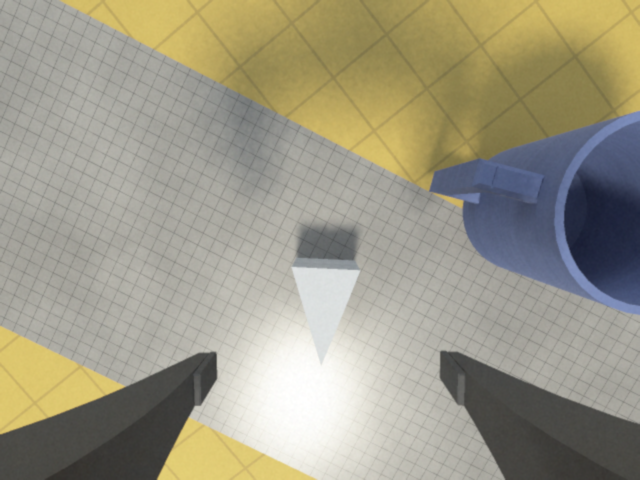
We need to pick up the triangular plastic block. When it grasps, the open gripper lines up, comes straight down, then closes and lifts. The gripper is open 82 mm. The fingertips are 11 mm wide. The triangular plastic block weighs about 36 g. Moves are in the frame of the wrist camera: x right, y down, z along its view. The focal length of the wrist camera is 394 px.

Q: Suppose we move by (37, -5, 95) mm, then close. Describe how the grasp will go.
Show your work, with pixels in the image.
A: Open fingertips: (317, 307) and (452, 307)
Their height above the table: 16 mm
Way in: a finger hits the triangular plastic block at (313, 326).
Answer: A finger hits the triangular plastic block on the way in.

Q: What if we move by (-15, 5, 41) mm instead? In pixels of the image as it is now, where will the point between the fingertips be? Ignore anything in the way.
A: (295, 348)

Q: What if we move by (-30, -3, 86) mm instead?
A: (274, 313)

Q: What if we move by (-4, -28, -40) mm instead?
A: (317, 307)

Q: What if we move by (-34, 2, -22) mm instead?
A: (220, 392)

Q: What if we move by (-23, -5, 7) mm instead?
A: (268, 346)

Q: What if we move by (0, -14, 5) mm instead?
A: (327, 322)

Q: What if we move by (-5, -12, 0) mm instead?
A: (313, 331)

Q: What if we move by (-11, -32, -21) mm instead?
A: (294, 283)
